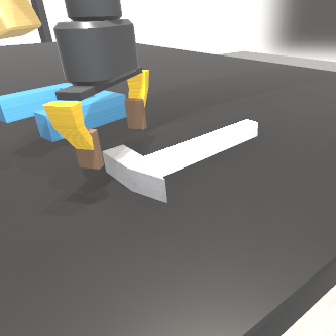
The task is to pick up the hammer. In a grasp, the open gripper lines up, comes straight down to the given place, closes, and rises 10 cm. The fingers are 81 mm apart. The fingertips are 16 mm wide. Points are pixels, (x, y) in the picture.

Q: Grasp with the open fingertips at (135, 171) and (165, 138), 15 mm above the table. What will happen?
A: A finger hits the hammer on the way in.
